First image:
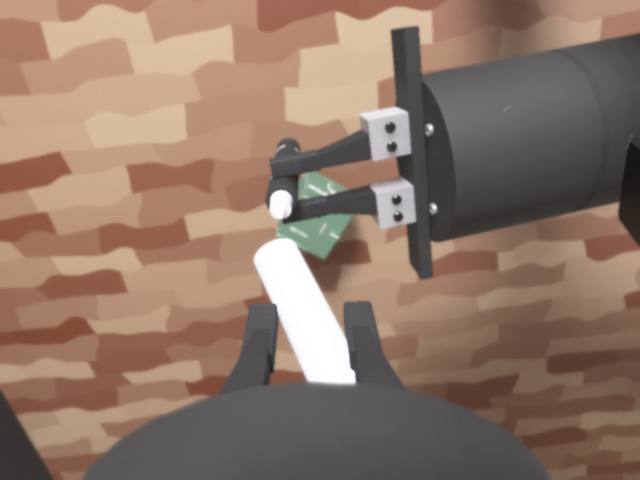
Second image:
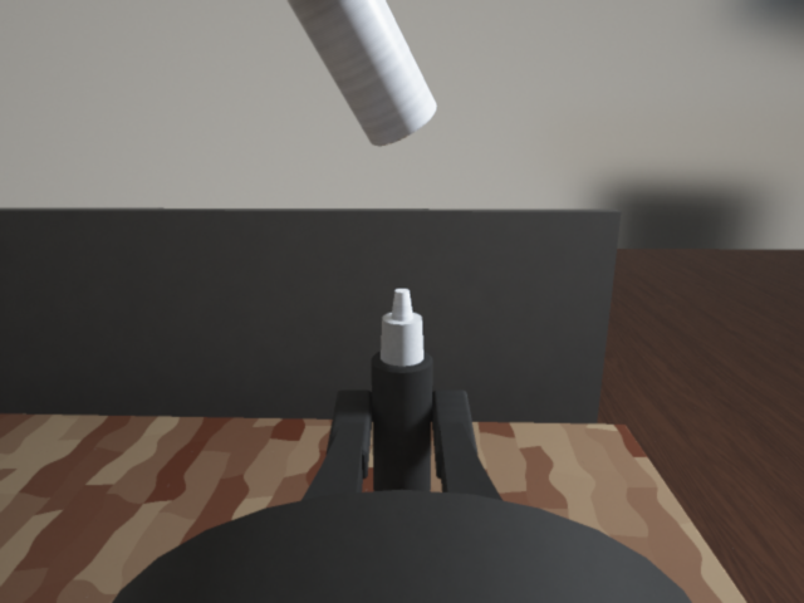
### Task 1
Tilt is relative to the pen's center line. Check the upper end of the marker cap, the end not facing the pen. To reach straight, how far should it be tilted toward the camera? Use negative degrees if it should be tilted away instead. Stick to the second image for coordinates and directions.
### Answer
-22°
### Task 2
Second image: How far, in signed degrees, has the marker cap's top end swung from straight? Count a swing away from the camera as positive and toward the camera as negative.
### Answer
-22°
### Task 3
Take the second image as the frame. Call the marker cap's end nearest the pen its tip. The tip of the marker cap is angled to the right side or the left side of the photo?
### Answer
It is angled to the right side.
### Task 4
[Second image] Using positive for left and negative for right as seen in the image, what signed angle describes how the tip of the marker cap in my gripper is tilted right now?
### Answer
-28°
